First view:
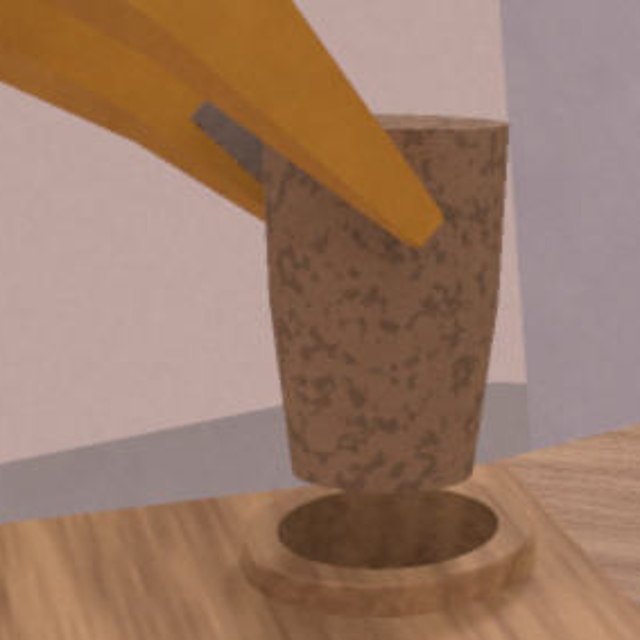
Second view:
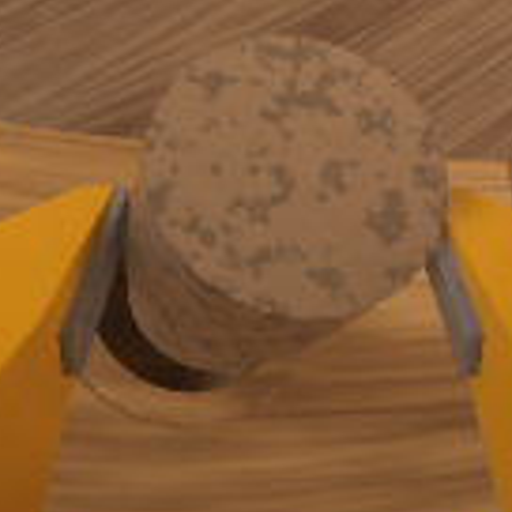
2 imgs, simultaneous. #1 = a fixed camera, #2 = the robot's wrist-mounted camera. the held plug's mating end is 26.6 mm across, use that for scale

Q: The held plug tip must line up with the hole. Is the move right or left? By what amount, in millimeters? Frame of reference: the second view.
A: Left, 1.1 mm
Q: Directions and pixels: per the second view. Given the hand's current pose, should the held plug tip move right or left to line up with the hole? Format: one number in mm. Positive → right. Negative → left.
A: -1.1
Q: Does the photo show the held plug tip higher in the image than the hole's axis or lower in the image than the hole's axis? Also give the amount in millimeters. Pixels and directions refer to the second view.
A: Lower, 0.6 mm
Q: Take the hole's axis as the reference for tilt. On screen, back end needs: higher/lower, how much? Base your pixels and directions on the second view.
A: Lower, 4°
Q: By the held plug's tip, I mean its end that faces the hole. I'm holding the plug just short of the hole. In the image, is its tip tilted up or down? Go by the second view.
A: Down
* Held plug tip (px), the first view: (382, 471)
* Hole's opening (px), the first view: (388, 525)
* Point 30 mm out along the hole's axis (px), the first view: (377, 283)
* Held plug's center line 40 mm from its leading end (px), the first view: (385, 127)
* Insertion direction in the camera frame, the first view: [0.02, 0.92, 0.39]
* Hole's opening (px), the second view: (187, 295)
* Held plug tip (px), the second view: (212, 290)
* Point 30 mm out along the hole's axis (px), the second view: (268, 244)
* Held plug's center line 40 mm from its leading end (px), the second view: (299, 171)
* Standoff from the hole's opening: 7.5 mm
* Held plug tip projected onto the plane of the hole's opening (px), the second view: (195, 300)
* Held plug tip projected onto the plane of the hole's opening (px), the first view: (385, 529)
